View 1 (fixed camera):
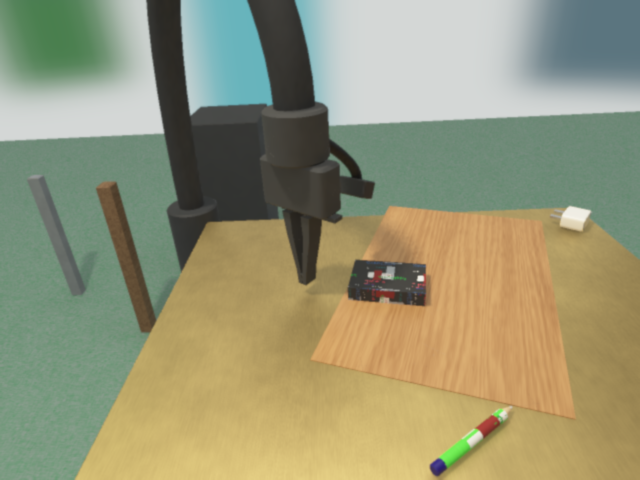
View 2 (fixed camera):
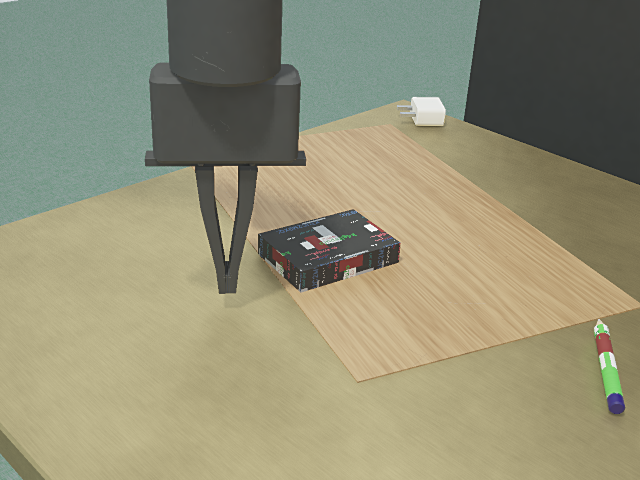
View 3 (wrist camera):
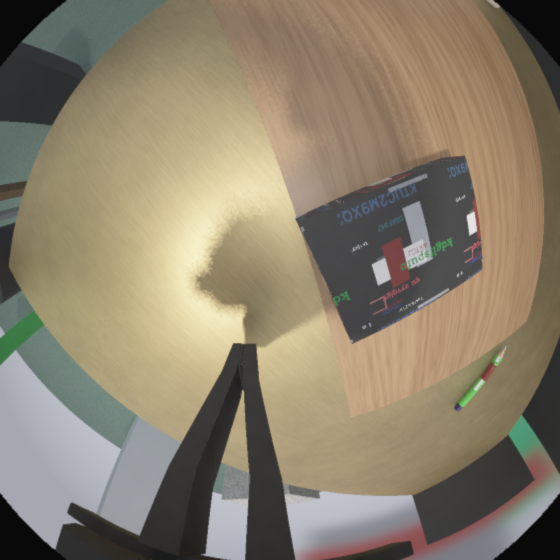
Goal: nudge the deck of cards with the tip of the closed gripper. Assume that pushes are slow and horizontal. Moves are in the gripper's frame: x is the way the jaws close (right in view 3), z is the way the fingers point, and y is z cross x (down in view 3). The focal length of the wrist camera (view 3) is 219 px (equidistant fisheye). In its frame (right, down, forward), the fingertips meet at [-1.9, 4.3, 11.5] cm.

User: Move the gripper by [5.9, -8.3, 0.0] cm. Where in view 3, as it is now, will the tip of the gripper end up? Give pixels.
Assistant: [373, 200]

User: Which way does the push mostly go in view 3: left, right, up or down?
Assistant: up

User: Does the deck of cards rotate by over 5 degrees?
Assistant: Yes.
